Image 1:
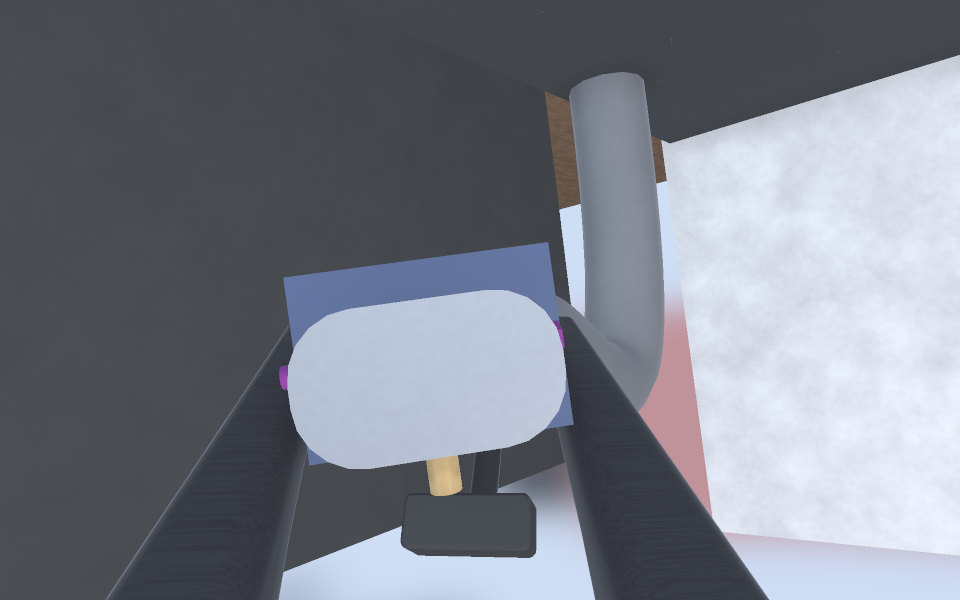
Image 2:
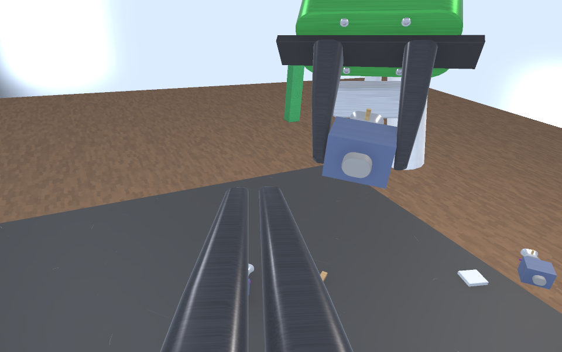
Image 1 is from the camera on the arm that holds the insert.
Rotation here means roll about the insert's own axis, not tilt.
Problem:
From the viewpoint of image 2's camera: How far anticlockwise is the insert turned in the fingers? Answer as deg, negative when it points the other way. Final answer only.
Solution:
-7.0
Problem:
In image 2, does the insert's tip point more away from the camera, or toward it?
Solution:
Toward
